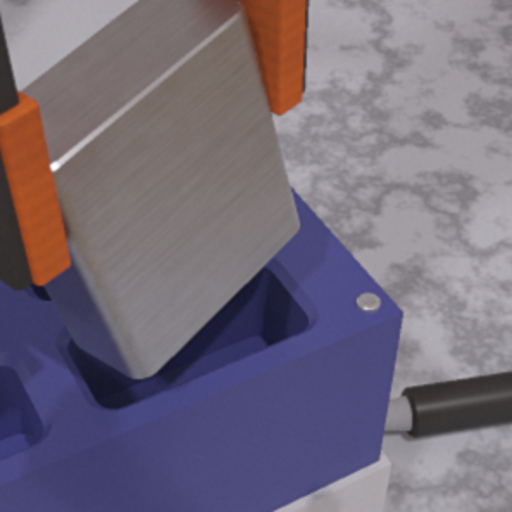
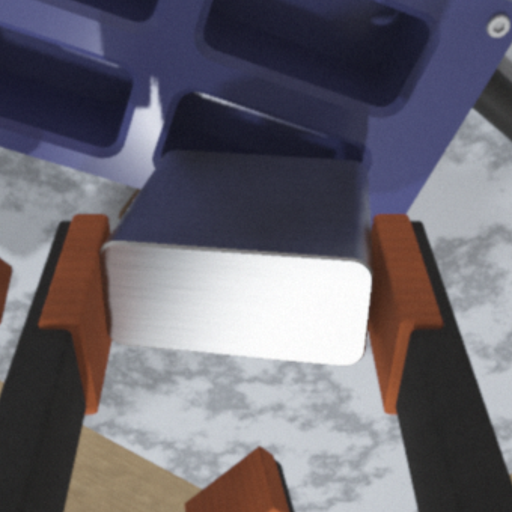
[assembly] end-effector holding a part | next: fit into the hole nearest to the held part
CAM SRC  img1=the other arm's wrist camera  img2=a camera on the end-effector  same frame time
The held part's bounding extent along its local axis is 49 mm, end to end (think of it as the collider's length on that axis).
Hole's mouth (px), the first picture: [188, 326]
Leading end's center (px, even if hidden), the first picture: [189, 282]
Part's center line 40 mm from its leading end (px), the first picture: [124, 115]
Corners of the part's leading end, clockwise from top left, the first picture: [71, 341], [229, 194], [304, 224], [144, 383]
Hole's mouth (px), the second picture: [262, 161]
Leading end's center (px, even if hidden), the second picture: [262, 198]
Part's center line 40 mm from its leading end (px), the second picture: [239, 281]
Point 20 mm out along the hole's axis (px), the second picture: [264, 205]
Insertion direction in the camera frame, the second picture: [0.00, -0.62, 0.79]
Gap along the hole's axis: 14.5 mm
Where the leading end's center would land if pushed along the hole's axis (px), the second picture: [261, 167]
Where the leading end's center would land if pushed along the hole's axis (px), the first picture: [193, 331]
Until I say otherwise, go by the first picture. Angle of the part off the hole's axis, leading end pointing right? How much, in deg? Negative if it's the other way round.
12.7
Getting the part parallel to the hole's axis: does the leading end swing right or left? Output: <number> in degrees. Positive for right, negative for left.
-12.7
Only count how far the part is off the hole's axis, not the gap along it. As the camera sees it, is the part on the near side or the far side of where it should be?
the near side
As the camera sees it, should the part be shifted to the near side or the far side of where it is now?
the far side
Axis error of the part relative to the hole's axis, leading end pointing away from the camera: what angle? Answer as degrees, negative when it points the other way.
-2.0
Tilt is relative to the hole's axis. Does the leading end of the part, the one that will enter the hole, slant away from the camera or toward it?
toward
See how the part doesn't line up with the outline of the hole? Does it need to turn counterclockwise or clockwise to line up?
clockwise
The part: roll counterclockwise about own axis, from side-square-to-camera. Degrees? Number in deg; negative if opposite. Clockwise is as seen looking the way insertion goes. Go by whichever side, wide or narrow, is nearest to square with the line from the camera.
31.7
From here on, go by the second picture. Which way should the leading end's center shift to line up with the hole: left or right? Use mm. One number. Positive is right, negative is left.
0.4
